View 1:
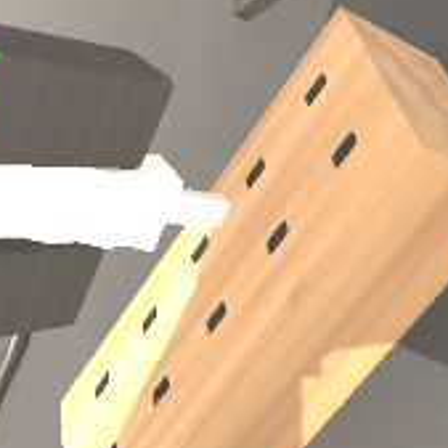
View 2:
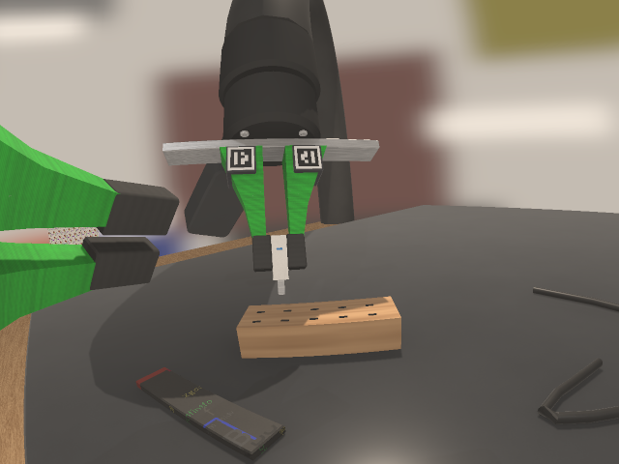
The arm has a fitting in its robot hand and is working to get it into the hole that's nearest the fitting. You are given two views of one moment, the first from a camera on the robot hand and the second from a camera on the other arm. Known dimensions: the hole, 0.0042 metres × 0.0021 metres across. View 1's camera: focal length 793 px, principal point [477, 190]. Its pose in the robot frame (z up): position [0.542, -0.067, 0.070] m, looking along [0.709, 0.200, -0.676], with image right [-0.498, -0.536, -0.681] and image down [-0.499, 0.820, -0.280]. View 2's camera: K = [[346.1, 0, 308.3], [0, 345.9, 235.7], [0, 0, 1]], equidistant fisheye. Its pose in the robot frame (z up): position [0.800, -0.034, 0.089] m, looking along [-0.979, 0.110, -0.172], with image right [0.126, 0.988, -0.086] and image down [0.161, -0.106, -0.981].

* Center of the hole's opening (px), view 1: [277, 237]
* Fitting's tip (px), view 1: [223, 212]
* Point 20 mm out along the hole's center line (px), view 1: [119, 193]
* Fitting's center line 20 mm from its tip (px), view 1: [43, 188]
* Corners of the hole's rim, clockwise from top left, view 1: [284, 220], [288, 231], [270, 255], [266, 243]
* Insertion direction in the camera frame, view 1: [0.68, 0.28, 0.68]
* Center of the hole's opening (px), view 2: [287, 310]
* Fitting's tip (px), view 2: [281, 294]
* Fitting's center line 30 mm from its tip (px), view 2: [278, 239]
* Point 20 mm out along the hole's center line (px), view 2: [283, 276]
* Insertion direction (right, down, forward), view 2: [0.09, 0.98, 0.17]
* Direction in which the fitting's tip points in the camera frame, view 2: [0.06, 1.00, -0.02]
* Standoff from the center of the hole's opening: 9.2 mm
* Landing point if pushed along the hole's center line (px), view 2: [283, 310]
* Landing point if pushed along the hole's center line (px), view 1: [290, 231]
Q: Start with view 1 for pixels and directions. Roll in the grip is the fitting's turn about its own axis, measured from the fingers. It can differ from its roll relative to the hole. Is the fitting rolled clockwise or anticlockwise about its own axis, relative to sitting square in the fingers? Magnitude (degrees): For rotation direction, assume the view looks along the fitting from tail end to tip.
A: Hard to tell from this view: probably between 28 deg clockwise and 10 deg anticlockwise. A closer look or another angle would help.
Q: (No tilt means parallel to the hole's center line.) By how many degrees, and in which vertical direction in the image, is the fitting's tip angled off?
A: 7° up
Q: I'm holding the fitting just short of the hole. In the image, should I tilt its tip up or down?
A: Down
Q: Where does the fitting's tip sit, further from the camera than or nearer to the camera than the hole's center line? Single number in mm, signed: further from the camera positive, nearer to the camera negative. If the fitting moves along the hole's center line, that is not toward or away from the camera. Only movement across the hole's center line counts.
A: -2.7
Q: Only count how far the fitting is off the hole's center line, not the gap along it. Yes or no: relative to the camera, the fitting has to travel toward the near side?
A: No
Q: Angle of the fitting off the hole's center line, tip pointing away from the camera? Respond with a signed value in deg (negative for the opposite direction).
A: 9
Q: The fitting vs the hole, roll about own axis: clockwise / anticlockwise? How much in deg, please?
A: Hard to tell from this view: probably between 8 deg clockwise and 31 deg anticlockwise. I'd look again from closer, or from another side.
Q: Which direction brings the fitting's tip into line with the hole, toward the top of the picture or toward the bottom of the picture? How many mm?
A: Down, 1.1 mm
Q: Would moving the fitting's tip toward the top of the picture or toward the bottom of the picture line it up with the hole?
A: Down
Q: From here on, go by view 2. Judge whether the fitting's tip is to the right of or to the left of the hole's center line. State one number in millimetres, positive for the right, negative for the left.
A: -2.2
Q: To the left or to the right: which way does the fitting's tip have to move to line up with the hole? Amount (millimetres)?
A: Right, 2.2 mm
